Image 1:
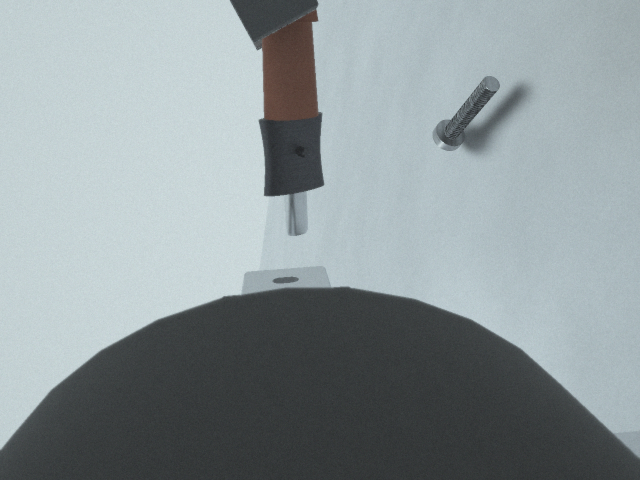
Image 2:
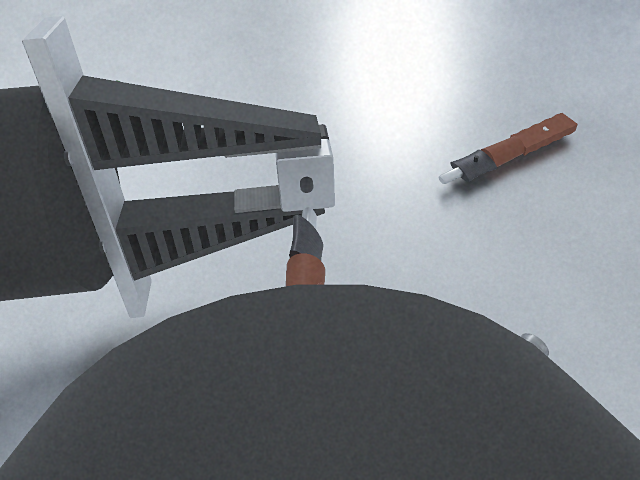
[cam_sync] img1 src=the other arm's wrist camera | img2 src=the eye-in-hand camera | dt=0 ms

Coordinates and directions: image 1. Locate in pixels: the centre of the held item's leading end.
[297, 233]
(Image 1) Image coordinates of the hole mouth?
[285, 280]
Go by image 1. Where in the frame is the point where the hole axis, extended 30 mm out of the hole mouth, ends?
[276, 149]
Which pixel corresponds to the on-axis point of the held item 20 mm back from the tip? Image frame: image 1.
[292, 145]
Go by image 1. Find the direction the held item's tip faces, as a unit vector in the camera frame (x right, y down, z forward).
[0.03, 0.93, 0.38]
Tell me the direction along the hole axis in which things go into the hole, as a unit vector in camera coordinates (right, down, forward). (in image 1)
[0.06, 0.96, 0.27]
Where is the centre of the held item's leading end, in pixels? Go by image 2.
[309, 212]
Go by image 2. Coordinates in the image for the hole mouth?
[306, 184]
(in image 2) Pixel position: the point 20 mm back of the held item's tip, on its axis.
[307, 254]
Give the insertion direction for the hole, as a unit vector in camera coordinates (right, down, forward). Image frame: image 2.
[-0.08, -0.62, 0.78]
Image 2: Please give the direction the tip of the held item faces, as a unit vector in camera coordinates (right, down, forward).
[0.03, -0.64, 0.77]
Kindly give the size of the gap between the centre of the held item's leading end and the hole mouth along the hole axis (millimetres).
11.0
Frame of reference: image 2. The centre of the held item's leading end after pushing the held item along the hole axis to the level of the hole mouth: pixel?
[307, 193]
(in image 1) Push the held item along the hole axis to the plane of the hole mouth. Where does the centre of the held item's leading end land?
[300, 278]
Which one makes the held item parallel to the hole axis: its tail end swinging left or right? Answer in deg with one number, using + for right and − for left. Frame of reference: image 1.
-1
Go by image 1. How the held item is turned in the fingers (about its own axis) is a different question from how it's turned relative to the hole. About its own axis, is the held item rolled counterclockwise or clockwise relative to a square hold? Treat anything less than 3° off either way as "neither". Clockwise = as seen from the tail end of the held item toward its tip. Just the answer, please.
Counterclockwise
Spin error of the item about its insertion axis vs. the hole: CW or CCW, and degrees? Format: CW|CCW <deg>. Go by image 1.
CCW 28
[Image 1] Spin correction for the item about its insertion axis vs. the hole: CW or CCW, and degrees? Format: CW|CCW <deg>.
CW 28
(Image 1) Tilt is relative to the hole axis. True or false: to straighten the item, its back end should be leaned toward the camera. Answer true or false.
false
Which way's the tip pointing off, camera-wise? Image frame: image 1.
Away from the camera.
